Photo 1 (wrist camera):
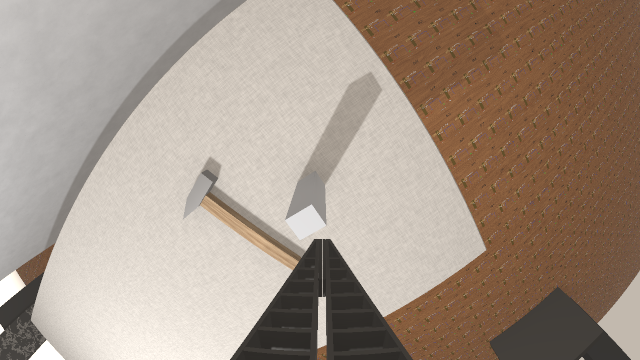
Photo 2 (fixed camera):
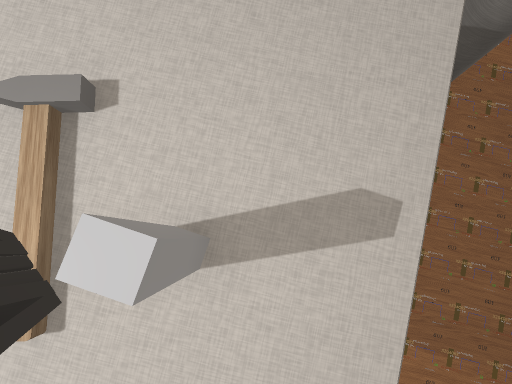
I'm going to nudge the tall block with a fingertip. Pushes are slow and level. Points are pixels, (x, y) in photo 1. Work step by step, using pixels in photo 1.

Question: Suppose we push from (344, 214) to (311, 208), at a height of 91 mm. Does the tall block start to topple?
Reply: Center of mass: (309, 199)
The push is 91 mm up, and the edge of the base is 19 mm past the center of mass.
Tipping takes table friction over about 0.2, and most tables have more.
Answer: Yes
